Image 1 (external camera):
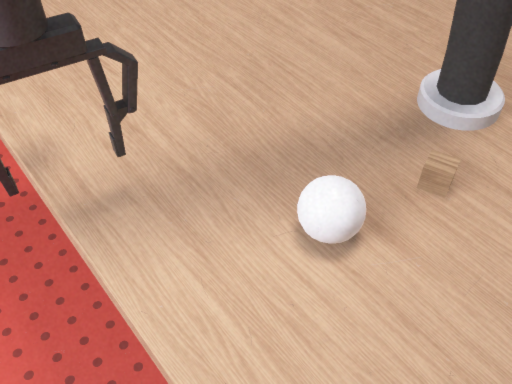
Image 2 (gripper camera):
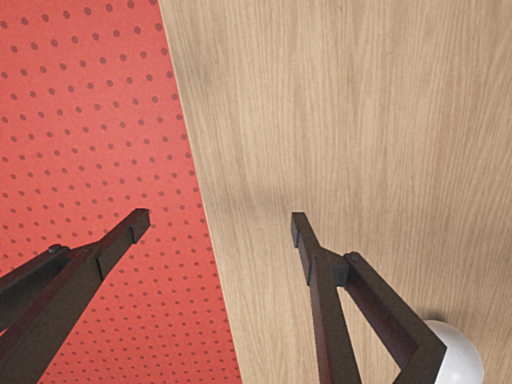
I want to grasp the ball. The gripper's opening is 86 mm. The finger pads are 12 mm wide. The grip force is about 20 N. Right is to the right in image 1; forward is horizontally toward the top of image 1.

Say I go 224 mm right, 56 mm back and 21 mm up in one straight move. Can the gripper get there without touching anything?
Yes.
